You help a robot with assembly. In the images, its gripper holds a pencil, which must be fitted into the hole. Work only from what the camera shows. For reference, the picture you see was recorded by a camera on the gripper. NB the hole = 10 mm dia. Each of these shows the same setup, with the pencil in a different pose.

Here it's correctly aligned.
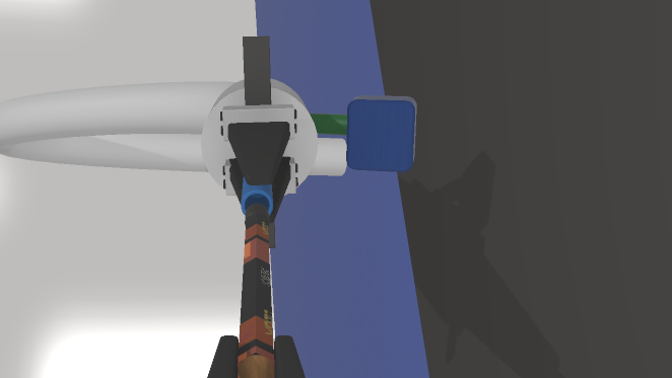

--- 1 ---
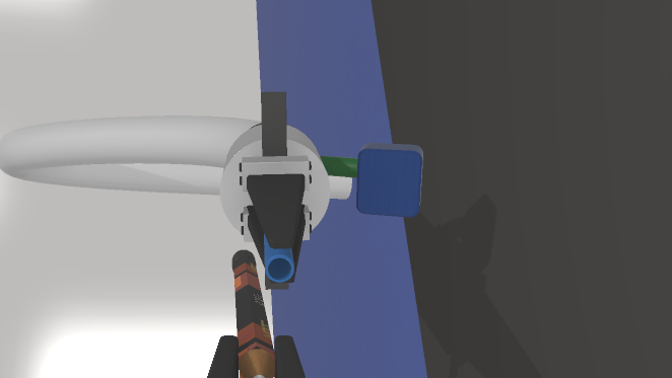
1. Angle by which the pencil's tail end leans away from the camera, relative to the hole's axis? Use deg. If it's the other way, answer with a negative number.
-10
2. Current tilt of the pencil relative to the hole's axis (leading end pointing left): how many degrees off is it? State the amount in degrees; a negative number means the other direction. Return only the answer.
3
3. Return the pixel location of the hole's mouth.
(279, 269)

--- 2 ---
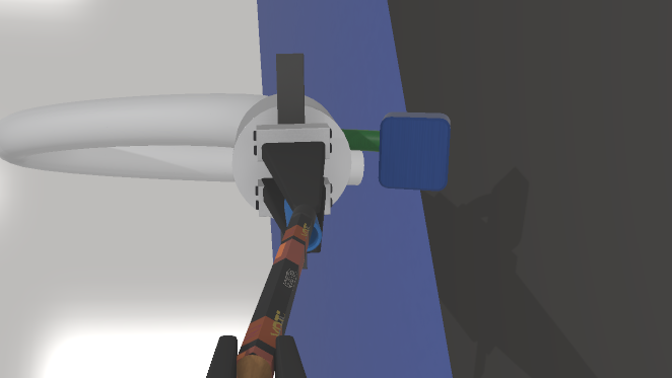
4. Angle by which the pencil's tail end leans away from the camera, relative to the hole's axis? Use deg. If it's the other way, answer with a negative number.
-2
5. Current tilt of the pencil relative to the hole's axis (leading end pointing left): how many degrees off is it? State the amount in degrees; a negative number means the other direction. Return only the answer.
-9
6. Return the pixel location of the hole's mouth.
(305, 236)

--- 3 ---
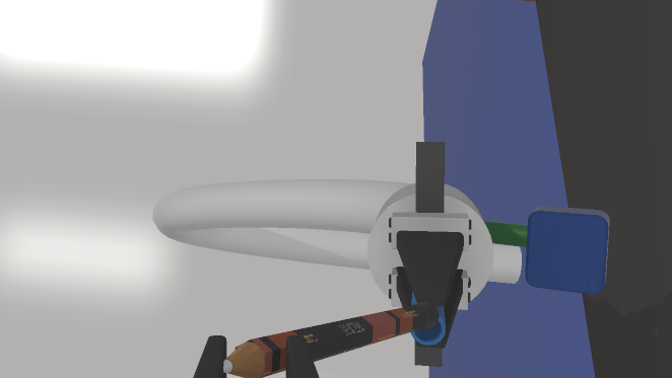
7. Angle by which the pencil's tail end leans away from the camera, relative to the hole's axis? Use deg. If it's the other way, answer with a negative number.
-12
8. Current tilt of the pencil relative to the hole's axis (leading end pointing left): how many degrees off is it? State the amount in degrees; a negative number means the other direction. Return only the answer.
-19
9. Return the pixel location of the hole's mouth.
(427, 328)

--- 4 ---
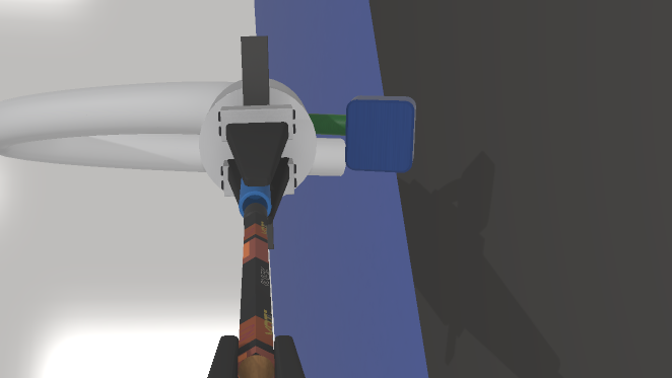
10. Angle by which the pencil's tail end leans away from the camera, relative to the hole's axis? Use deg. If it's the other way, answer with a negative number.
0
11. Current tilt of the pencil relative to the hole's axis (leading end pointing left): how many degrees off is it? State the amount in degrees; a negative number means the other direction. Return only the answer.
0
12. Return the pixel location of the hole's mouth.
(255, 207)

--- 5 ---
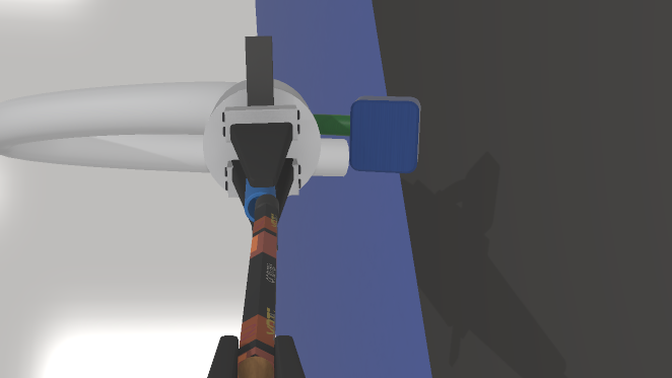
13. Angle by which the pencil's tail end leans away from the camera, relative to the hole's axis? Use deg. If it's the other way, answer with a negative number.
2
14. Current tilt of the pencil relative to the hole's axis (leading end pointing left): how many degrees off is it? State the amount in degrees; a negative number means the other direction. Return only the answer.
-2
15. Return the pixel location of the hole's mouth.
(260, 208)

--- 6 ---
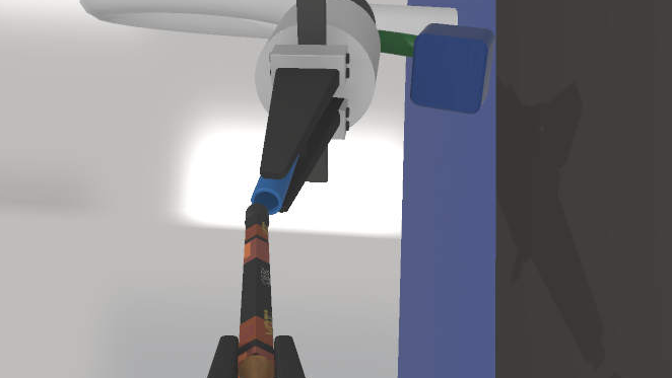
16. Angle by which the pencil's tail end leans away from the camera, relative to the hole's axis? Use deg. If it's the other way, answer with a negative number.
-20
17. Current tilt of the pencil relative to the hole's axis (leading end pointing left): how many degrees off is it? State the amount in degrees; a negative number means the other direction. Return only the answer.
6
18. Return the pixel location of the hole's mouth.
(266, 202)
